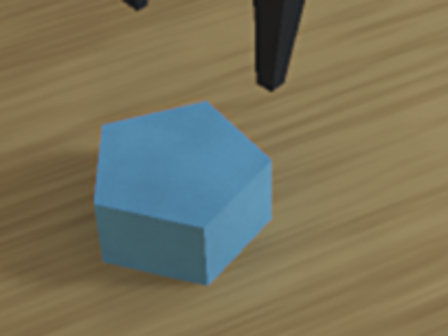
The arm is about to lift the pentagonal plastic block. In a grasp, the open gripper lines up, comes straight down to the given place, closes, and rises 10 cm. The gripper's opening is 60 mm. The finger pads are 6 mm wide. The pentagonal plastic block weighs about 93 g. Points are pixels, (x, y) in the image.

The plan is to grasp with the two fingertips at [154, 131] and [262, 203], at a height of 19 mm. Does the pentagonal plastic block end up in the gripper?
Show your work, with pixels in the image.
Way in: clear.
The fingers overlap it by 14 mm from their tips.
Width at the pads: 53 mm
Once gripped, the pads press on it about 20° from head-on.
Weight: about 93 g
Center of mass: [178, 191], 16 mm horizontally from the middle of where it's gripped
The pads can hold that.
Answer: Yes
